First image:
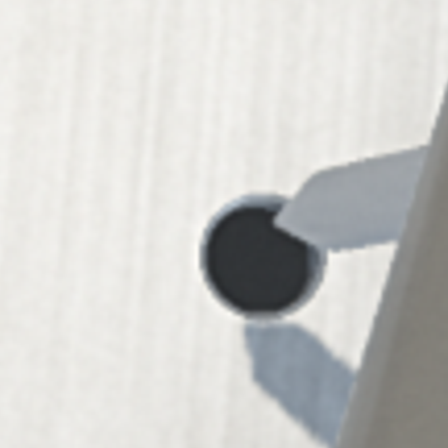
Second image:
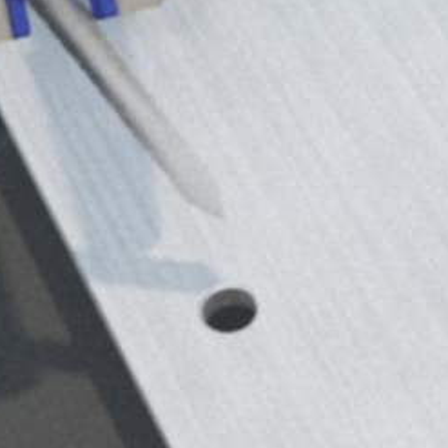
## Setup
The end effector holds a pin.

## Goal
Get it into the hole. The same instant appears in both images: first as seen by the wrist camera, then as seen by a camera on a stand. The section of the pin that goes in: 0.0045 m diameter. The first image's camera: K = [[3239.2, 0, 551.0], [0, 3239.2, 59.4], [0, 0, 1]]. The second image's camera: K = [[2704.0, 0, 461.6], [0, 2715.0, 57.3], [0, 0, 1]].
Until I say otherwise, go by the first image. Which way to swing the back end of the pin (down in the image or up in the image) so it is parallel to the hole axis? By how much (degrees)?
up, 1°

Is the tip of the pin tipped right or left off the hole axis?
left

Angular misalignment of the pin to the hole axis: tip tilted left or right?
left
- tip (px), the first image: (280, 220)
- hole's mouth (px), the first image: (263, 256)
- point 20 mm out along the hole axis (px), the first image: (314, 216)
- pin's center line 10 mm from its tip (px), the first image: (362, 204)
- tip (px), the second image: (223, 217)
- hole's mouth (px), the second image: (229, 308)
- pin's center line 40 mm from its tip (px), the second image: (78, 31)
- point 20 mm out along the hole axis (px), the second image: (208, 203)
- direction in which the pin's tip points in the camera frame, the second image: [0.31, 0.53, 0.79]
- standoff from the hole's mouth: 0.0166 m
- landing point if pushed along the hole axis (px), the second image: (239, 303)
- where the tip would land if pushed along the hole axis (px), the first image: (240, 253)
